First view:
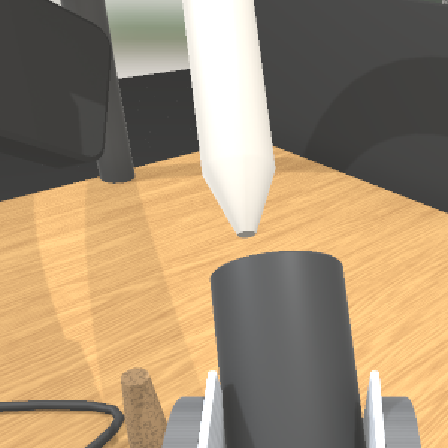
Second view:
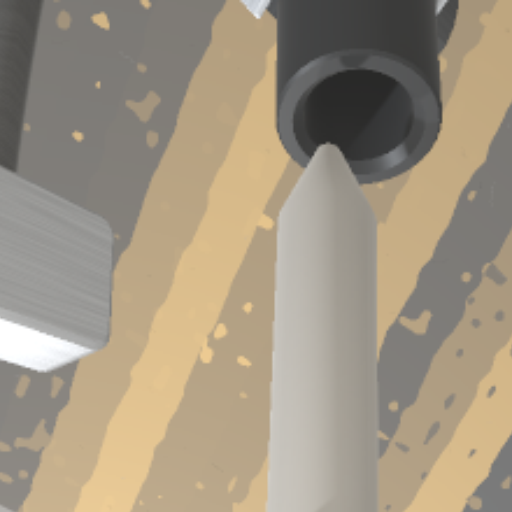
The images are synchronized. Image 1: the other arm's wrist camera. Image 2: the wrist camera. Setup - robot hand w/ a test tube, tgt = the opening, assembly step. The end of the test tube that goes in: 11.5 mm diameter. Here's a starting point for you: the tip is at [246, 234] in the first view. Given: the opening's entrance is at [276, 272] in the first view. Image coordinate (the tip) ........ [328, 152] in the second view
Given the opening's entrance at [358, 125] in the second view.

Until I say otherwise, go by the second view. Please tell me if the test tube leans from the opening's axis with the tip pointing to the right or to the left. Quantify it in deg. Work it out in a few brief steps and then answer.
Tip at [328, 152]
30 mm back along its center line: [324, 373]
If it were straight, that would be at [329, 374]
The difference has a component of 4.6 px to the left
At about 9.14 px/mm, that's 4.6 / 9.14 = 0.5 mm
Its tail end leans asin(0.5 / 30) = 1° that way, so its tip points to the right
Answer: 1° right
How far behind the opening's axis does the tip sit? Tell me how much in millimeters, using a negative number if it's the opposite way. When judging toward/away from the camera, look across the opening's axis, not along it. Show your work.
The second view: tip at [328, 152], opening at [358, 125]
The first view: tip at [246, 234], opening at [276, 272]
Let g be the gap along the axis, d the offset away from the second view's camera, and s the offset to the right in the second view
s ≈ -3.7 mm
In the second view it looks 2.8 mm out along the axis: 0.7 g + 0.71 d + 0.02 s = 2.8
In the first view it looks 6.2 mm out along the axis: 0.96 g + 0.19 d - 0.21 s = 6.2
Solving: g = 6.0 mm, d = -1.9 mm
Answer: -1.9
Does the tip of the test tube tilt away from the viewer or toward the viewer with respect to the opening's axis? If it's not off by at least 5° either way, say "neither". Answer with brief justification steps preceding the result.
If it were straight, the test tube would be seen about 46° from end-on
It's seen about 46° from end-on
Its tail end leans 46 - 46 = 0°
Answer: neither
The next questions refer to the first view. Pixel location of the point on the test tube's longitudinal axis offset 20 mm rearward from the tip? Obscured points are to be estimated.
[232, 114]
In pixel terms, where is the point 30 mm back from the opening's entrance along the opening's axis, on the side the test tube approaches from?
[256, 95]
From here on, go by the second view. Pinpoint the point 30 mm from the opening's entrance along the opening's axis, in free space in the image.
[362, 335]
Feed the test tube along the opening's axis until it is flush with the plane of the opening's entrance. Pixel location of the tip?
[328, 113]
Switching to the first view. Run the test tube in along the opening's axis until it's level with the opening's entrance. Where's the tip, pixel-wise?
[250, 272]
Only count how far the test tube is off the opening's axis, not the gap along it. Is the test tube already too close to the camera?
Yes
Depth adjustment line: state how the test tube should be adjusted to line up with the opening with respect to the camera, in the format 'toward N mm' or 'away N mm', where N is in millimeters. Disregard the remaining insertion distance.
away 1.4 mm
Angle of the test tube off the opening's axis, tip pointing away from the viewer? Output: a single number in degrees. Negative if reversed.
1
